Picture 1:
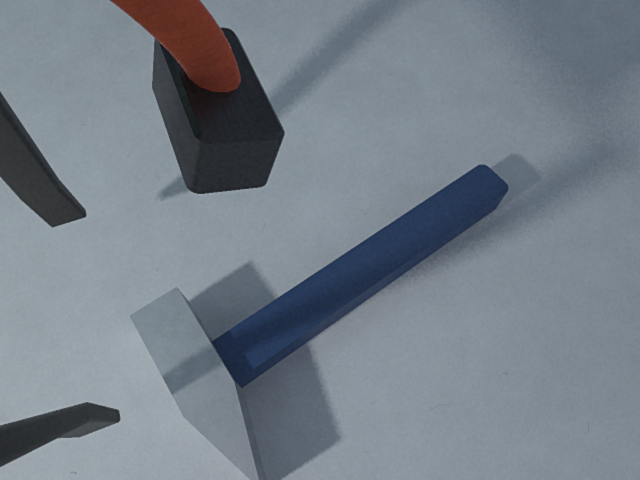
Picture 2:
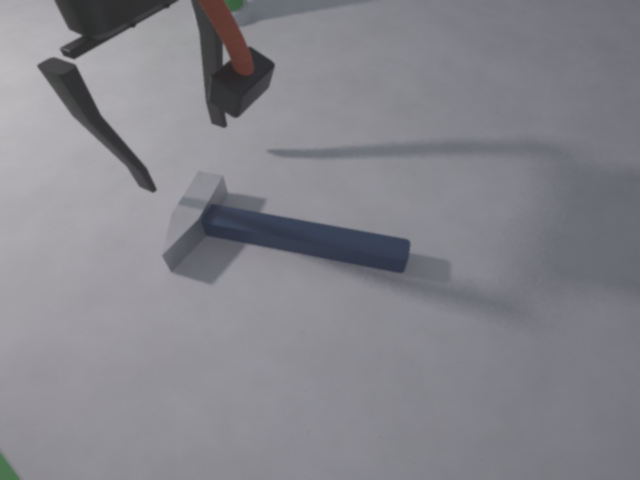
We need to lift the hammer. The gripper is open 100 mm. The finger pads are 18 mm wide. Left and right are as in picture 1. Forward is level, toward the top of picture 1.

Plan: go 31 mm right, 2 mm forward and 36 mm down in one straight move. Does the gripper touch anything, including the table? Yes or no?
Yes
